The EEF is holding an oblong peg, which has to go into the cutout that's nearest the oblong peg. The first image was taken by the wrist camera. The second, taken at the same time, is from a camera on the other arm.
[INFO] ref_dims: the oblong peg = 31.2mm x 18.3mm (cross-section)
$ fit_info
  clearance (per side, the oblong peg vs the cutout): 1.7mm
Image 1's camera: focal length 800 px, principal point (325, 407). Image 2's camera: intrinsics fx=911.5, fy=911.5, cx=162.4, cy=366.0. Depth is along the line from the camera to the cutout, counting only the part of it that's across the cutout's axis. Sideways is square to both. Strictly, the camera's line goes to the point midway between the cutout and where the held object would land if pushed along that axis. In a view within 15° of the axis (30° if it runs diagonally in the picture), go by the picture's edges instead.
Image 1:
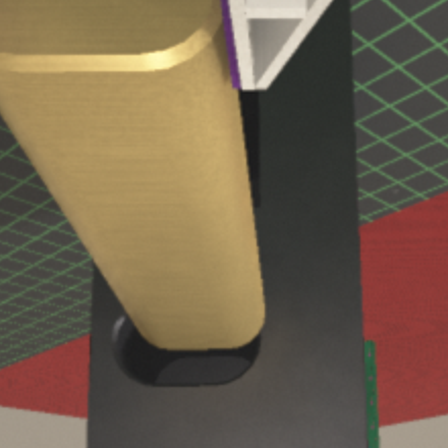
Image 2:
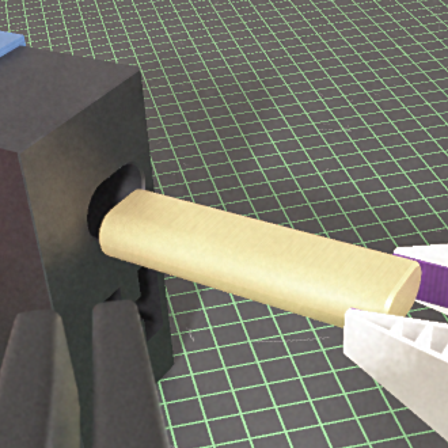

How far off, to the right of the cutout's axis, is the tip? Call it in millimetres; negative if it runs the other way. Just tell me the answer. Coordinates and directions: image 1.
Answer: 5.6
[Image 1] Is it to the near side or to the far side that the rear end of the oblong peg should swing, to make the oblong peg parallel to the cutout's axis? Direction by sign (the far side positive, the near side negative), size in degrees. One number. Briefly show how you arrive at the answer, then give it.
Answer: If it were straight, the oblong peg would be seen about 20° from end-on
It's seen about 20° from end-on
Its rear end leans 20 - 20 = 0°
Answer: 0
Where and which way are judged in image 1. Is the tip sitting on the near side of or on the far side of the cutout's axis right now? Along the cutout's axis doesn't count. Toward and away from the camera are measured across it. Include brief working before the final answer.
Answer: Image 1: tip at (200, 313), cutout at (186, 339)
Image 2: tip at (122, 221), cutout at (117, 201)
Let g be the gap along the axis, d the offset away from image 1's camera, and s the offset to the right in image 1
s ≈ 5.6 mm
In image 1 it looks 4.3 mm out along the axis: 0.32 g + 0.95 d - 0.04 s = 4.3
In image 2 it looks 3.7 mm out along the axis: 0.83 g + 0.48 d - 0.28 s = 3.7
Solving: g = 4.5 mm, d = 3.3 mm
Answer: far side
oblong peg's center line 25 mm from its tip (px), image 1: (186, 275)
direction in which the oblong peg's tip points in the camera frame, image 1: [-0.03, 0.21, 0.98]
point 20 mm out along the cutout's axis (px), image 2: (162, 213)
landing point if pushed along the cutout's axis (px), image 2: (112, 218)
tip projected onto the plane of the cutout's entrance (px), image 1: (202, 319)
